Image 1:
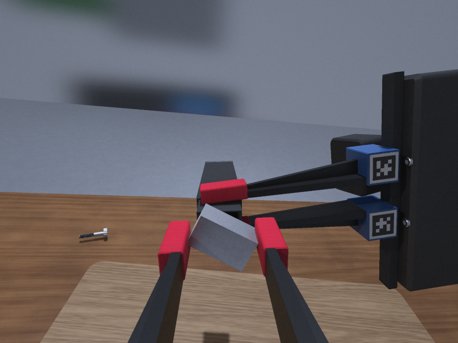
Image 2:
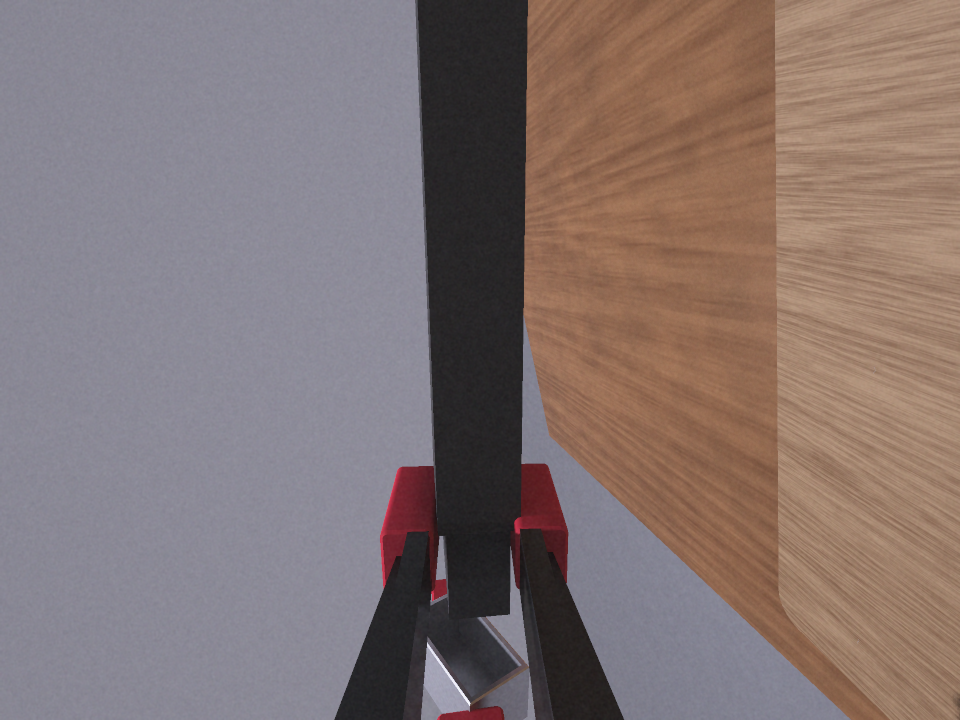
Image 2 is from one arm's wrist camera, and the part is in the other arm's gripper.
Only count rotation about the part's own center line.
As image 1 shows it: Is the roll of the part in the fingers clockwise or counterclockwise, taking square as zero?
Clockwise
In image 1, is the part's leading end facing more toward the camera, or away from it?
Away
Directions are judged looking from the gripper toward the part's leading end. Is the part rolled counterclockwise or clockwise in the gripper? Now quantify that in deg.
Clockwise, 28°
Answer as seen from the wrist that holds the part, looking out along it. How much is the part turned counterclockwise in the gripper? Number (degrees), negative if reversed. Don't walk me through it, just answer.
-28
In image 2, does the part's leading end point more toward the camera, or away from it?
Toward
